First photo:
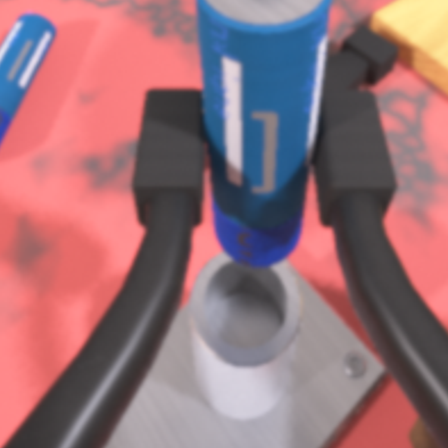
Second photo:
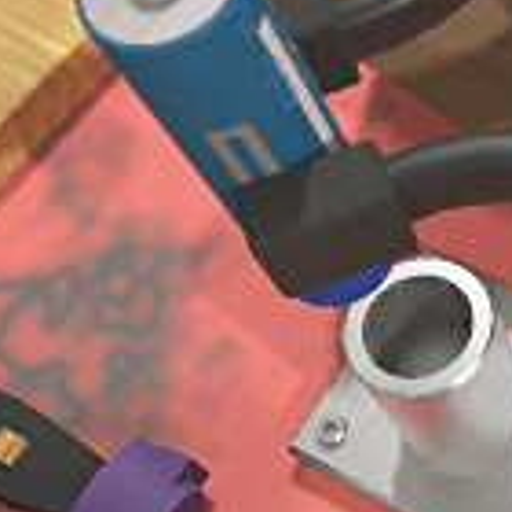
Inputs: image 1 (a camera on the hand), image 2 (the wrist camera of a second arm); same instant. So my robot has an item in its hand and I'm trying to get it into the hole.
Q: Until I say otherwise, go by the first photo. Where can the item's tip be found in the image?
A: [257, 222]
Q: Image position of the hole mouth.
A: [245, 300]
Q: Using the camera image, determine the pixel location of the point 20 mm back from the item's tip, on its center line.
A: [259, 150]
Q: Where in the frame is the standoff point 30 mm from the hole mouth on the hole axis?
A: [250, 214]
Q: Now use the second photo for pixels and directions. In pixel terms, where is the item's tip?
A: [339, 253]
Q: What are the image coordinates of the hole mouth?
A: [418, 325]
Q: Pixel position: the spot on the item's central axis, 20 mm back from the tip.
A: [281, 165]
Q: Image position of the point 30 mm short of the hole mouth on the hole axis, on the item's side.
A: [349, 210]
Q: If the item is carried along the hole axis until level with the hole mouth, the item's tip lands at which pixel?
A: [386, 326]
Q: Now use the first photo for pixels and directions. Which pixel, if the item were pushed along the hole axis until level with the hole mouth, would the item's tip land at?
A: [254, 277]
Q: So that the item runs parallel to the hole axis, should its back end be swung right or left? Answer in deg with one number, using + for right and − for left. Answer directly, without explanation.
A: 1
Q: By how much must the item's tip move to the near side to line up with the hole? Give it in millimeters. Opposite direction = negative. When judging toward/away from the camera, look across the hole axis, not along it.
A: 4
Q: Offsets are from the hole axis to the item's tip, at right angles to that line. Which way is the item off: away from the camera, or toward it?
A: away
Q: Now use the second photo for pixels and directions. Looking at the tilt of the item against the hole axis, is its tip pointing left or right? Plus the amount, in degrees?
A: 0°
